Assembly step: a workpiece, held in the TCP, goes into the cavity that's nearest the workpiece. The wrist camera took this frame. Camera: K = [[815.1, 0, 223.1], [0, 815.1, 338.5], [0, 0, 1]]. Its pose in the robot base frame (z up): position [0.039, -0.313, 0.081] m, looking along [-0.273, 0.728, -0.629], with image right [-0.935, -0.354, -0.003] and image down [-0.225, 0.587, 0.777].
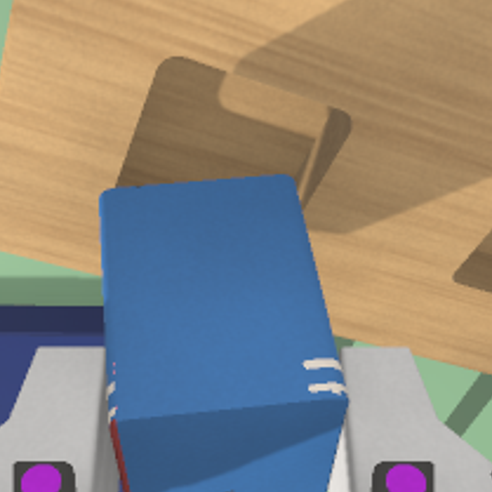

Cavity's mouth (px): (227, 163)
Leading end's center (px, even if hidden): (199, 247)
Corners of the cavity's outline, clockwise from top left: (163, 50), (360, 116), (277, 253), (107, 206)
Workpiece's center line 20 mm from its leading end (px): (213, 345)
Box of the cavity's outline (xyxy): [107, 50, 360, 253]
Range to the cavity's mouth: 13.6 cm
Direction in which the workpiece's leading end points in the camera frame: [-0.12, -0.80, 0.58]
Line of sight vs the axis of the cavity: 39 degrees
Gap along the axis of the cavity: 9.8 mm
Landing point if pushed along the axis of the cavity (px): (200, 206)
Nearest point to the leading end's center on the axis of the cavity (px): (227, 204)

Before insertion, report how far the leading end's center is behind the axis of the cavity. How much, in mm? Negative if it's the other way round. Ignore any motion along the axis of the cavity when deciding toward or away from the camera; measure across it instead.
9.4

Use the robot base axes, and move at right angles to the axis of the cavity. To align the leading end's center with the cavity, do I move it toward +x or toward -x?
-x

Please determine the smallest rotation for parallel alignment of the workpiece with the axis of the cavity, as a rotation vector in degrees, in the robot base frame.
[0, 8, 0]

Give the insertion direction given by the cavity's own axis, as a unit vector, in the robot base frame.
[0.00, 0.00, -1.00]

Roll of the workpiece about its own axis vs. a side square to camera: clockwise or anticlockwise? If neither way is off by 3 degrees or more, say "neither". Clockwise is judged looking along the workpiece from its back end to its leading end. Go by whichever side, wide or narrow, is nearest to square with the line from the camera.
Clockwise

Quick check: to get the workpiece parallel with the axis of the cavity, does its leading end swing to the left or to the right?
Right

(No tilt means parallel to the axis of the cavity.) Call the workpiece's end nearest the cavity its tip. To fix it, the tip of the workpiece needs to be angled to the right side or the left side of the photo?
It needs to be angled to the right side.

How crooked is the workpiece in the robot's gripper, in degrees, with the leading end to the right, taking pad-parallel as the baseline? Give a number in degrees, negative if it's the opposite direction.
-7

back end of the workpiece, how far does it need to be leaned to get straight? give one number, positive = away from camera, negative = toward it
-3°

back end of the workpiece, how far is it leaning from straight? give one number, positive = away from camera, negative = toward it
+3°

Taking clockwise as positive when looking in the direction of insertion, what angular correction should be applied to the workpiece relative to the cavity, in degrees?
21°

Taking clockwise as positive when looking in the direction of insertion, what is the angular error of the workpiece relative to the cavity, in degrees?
-21°
